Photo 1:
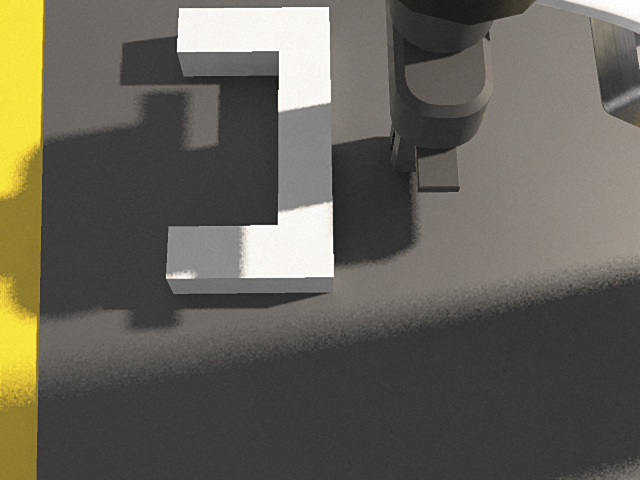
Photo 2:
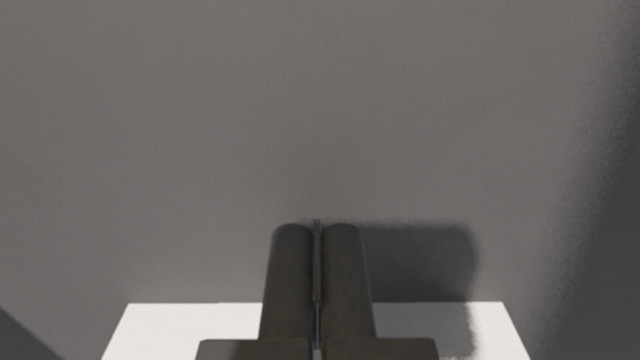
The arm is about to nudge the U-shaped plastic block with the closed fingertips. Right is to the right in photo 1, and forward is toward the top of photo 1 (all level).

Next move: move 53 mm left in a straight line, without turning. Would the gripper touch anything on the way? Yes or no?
Yes
